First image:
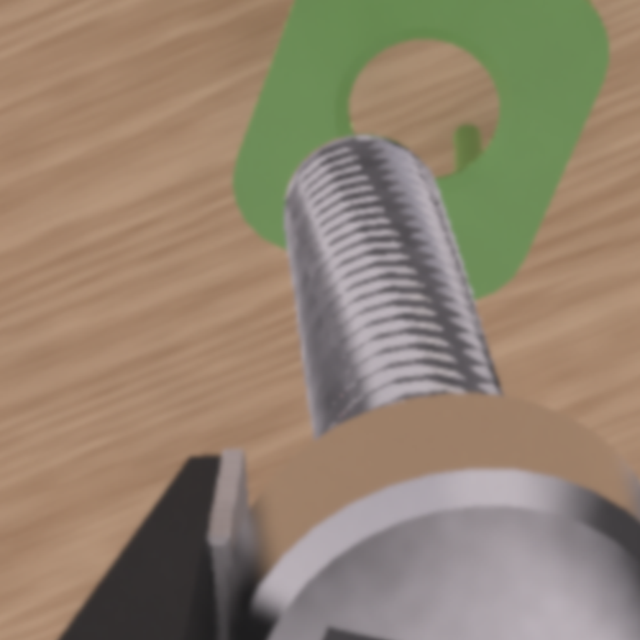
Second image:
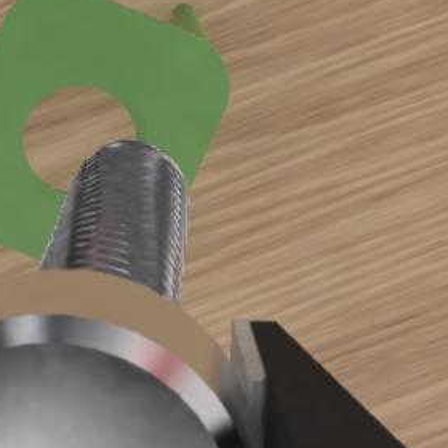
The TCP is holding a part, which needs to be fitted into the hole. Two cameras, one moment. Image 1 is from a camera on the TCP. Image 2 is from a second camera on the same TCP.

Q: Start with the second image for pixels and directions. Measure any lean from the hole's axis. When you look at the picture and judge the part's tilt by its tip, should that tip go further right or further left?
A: The tip should go further left.
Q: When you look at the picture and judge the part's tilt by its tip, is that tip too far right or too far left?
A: The tip is too far right.
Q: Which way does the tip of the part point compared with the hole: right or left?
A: Right
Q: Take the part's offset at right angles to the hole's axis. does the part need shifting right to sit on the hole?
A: no
